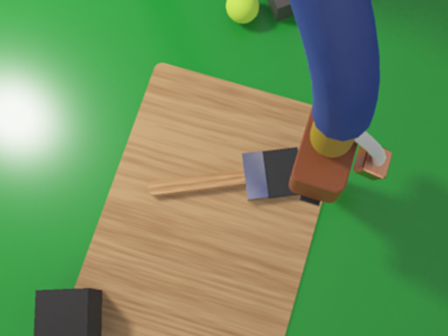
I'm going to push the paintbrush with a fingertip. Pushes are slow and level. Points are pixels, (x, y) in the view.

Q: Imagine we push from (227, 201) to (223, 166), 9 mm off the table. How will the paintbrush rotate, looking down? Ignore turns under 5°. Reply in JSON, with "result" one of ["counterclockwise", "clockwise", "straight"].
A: {"result": "clockwise"}

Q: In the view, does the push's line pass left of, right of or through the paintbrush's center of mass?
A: Left of it

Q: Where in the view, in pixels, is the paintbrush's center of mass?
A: (244, 177)

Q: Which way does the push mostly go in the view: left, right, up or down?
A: up
